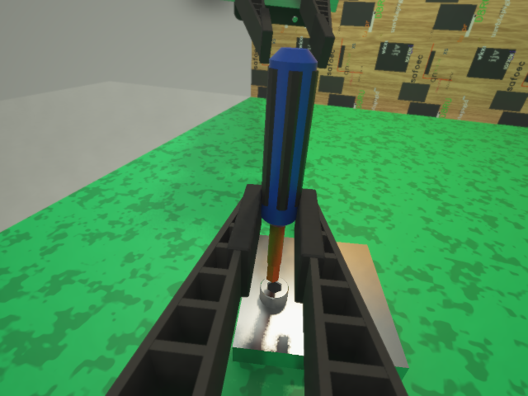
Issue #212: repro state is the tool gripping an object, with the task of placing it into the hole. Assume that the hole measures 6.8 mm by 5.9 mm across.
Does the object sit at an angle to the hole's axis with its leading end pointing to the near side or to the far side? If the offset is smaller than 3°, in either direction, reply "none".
none

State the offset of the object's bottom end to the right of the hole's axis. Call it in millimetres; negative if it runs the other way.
-1

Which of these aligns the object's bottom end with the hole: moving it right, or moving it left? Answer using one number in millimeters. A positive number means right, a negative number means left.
1

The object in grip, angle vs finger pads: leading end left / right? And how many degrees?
0°
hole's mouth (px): (274, 286)
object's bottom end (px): (272, 277)
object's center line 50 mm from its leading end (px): (282, 179)
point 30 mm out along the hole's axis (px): (279, 235)
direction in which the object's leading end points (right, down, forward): [-0.05, 0.85, 0.52]
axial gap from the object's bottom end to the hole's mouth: 6 mm
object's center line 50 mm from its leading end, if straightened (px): (280, 179)
